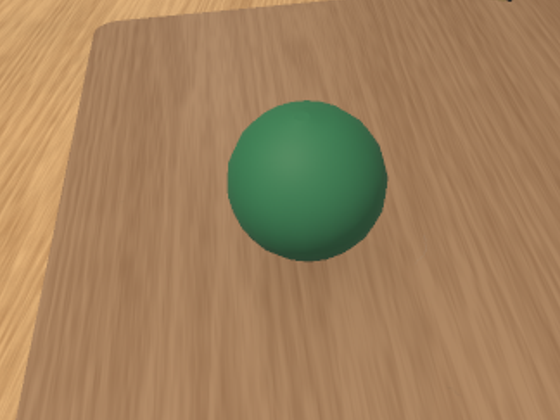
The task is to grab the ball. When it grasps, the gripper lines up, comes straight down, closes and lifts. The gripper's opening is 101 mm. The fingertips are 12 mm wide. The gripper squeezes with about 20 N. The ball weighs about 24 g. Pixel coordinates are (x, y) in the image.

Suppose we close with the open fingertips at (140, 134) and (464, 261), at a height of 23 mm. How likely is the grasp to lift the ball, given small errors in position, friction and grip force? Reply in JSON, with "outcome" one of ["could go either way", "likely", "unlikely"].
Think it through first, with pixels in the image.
Way in: clear.
The fingers overlap it by 19 mm from their tips.
Width at the pads: 41 mm
Once gripped, the pads press on it about 10° from head-on.
Weight: about 24 g
Center of mass: (307, 181), 8 mm horizontally from the middle of where it's gripped
The pads can hold that.
Answer: {"outcome": "likely"}
